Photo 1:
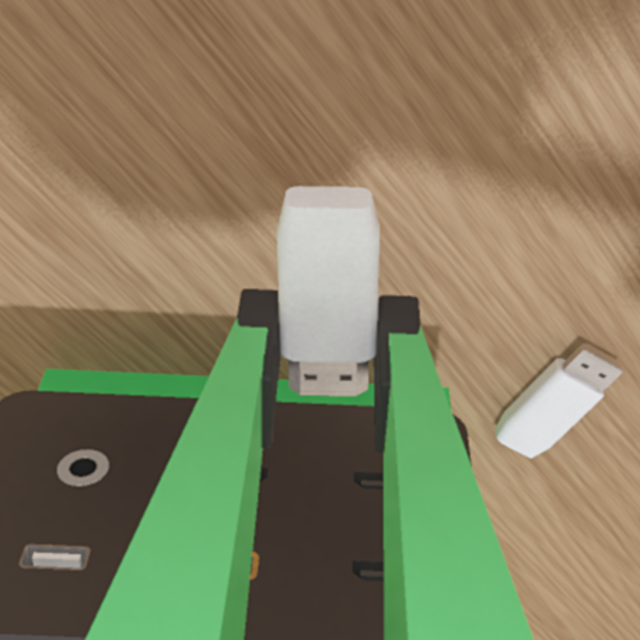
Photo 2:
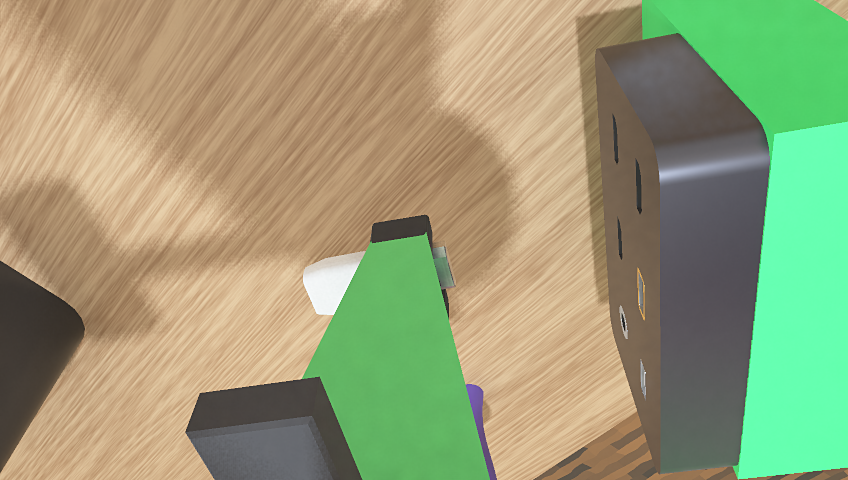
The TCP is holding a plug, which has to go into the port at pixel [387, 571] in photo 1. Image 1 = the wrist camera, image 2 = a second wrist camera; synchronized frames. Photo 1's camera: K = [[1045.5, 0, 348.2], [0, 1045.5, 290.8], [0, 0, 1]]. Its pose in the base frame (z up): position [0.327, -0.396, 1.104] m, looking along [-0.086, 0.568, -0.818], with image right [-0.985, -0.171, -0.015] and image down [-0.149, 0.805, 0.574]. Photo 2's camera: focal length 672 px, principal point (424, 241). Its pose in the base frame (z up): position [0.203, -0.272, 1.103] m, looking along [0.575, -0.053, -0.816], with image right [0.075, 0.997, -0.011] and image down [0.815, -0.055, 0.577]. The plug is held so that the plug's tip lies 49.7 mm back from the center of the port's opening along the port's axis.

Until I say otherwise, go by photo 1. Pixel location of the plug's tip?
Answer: (328, 388)
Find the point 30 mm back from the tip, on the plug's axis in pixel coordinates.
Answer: (328, 245)
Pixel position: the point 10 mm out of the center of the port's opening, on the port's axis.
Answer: (391, 538)
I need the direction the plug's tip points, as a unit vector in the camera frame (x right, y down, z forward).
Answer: [-0.01, 0.82, 0.57]
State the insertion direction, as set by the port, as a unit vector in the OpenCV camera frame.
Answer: [-0.05, 0.82, 0.57]
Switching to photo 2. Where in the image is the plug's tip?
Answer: (450, 266)
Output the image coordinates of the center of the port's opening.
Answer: (638, 188)
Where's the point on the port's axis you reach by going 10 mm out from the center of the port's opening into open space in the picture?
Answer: (597, 195)
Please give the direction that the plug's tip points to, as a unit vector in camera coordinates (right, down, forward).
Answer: [0.97, -0.18, -0.15]
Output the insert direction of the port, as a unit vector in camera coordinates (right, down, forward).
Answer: [0.98, -0.16, -0.12]
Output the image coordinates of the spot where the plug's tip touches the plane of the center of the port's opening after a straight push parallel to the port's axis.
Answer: (640, 236)
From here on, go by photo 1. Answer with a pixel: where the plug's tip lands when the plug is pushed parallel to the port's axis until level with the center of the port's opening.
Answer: (319, 572)
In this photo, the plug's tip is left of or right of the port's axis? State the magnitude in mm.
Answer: Left, 14 mm
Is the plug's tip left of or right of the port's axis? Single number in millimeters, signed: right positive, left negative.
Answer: -14
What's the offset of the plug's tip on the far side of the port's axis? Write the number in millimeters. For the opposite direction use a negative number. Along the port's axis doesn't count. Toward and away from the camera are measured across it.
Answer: -2
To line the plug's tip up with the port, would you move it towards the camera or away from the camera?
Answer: Away
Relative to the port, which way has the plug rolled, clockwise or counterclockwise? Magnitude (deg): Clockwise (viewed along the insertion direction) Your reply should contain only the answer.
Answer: 0°
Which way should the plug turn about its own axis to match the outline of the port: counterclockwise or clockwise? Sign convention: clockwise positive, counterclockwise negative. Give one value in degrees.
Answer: 0
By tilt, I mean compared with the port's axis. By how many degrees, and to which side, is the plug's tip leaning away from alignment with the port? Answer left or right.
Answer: 2 degrees, right
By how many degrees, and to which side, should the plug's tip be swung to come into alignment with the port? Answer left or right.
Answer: 2 degrees, left
